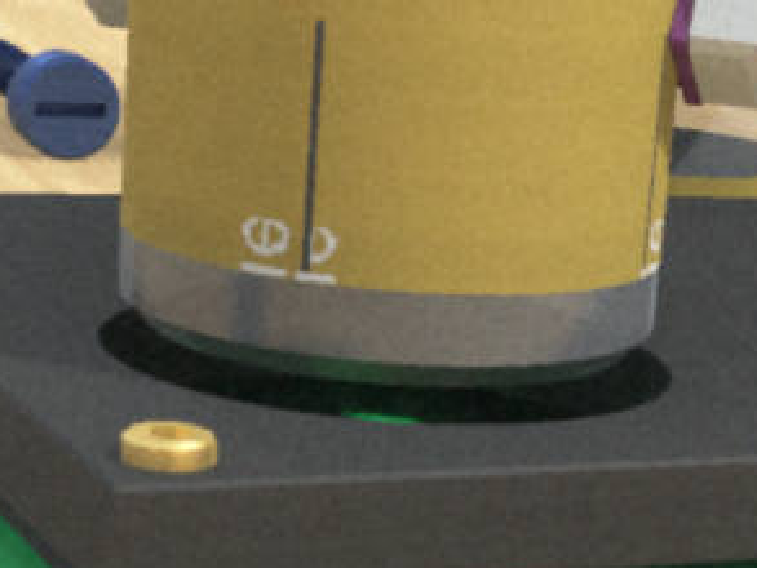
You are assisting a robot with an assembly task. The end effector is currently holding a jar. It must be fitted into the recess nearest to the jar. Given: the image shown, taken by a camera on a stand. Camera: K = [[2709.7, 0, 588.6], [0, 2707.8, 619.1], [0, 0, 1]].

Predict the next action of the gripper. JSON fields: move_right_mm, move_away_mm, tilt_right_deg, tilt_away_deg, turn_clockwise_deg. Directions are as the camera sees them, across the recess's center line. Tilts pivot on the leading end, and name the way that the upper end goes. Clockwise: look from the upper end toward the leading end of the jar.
{"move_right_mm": 0.3, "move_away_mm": 0.1, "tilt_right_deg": 0, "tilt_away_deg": 0, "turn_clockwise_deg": 0}
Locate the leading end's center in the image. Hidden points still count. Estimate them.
(385, 327)
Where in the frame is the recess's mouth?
(387, 350)
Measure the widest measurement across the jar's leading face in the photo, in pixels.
478 px
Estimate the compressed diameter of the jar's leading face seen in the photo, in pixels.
103 px
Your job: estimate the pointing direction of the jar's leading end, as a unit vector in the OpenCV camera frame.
[-0.09, 0.95, 0.31]
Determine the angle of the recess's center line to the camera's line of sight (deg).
77°
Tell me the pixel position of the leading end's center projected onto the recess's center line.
(389, 327)
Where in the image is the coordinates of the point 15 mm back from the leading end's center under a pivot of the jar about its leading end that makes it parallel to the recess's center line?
(399, 132)
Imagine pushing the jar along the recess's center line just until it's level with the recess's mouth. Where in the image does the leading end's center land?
(384, 350)
